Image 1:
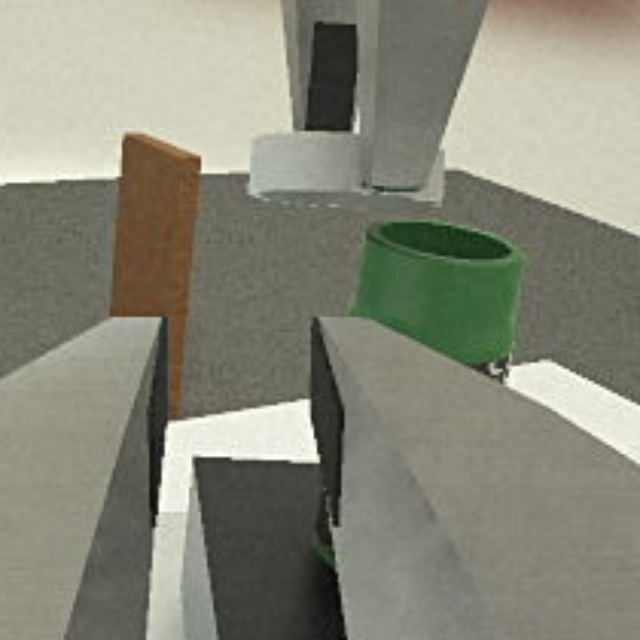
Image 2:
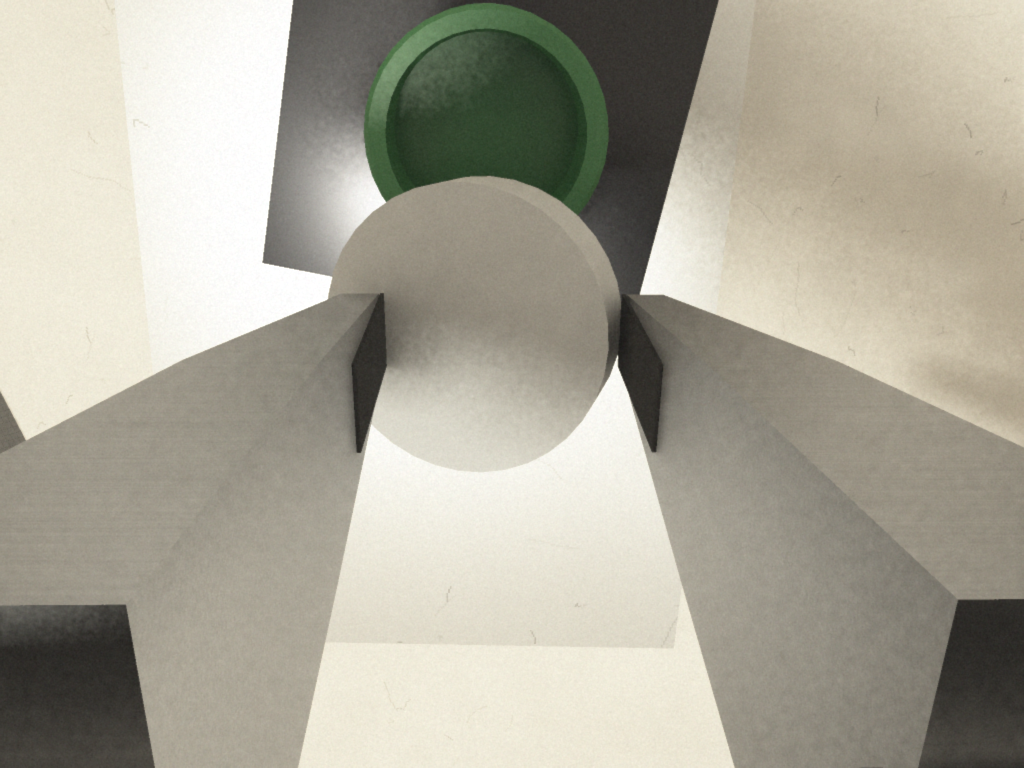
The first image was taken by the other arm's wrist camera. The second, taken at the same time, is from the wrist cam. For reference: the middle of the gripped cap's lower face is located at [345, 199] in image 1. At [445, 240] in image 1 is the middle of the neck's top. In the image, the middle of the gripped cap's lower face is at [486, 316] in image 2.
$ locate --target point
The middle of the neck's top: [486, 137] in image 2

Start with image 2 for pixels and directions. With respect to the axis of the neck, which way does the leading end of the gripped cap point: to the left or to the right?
right

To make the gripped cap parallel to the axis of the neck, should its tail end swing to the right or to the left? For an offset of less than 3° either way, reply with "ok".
right

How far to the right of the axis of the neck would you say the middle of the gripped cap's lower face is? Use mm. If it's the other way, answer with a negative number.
-0.4

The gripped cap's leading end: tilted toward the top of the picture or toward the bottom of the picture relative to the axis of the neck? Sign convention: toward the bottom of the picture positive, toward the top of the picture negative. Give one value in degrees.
+3

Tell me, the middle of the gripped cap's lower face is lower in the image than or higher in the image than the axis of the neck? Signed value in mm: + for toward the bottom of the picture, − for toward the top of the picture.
+33.4
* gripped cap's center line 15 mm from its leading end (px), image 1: [348, 147]
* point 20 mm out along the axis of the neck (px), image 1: [456, 174]
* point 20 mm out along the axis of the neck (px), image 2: [486, 146]
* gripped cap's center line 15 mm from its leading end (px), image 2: [461, 333]
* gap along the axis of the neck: 10.6 mm
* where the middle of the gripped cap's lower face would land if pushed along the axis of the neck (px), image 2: [486, 302]
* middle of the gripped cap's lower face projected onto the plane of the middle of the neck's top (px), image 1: [340, 236]

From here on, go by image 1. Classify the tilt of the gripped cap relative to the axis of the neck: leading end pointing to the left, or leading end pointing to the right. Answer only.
right

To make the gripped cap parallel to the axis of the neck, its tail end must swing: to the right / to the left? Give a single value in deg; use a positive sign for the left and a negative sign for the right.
-5
